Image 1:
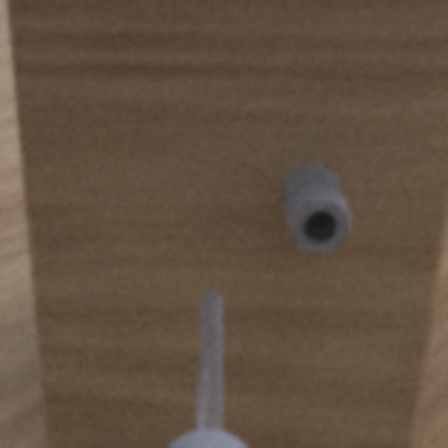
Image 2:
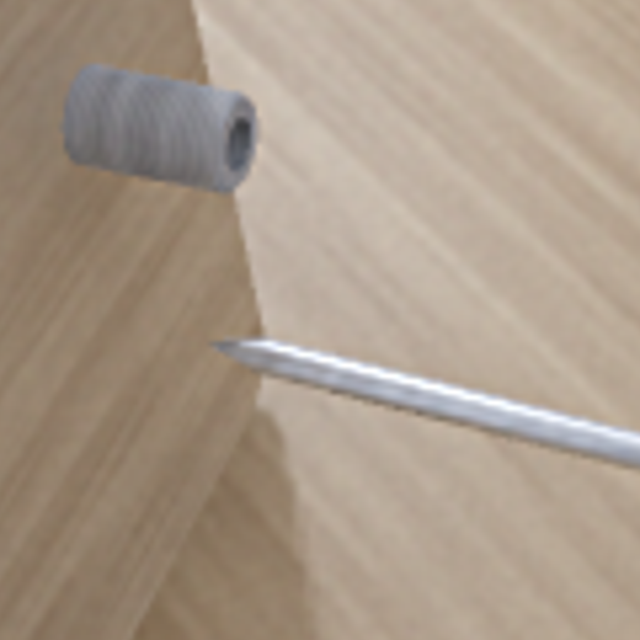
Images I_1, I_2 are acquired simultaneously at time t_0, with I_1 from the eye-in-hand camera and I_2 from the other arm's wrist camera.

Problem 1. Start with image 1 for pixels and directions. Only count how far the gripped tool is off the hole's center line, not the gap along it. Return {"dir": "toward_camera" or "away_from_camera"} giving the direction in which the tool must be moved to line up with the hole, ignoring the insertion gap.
{"dir": "toward_camera"}
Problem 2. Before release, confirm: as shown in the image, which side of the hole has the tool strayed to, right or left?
Left
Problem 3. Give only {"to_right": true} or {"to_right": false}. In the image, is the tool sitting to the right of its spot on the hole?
{"to_right": false}
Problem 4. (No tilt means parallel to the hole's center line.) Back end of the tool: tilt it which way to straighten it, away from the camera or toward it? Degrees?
Toward the camera, 2°
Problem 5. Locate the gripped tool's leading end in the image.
[212, 287]
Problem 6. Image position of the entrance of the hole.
[320, 227]
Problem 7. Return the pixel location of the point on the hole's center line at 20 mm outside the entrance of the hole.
[338, 299]
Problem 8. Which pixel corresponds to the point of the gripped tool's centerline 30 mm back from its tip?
[209, 431]
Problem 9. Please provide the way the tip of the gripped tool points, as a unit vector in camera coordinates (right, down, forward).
[0.04, -0.56, 0.83]
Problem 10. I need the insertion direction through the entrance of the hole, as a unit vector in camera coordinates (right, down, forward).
[0.04, -0.52, 0.85]
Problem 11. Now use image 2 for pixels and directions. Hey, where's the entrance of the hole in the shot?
[238, 144]
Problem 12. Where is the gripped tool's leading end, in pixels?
[211, 343]
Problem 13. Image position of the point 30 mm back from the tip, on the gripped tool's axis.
[617, 447]
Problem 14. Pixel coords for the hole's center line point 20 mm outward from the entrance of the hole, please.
[501, 196]
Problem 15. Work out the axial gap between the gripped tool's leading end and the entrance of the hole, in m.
0.0022 m
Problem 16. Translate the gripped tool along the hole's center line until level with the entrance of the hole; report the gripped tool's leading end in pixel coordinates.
[182, 336]
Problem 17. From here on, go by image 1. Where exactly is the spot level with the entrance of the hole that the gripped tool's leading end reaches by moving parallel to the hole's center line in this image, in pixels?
[212, 280]
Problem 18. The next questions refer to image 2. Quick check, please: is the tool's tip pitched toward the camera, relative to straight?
Yes
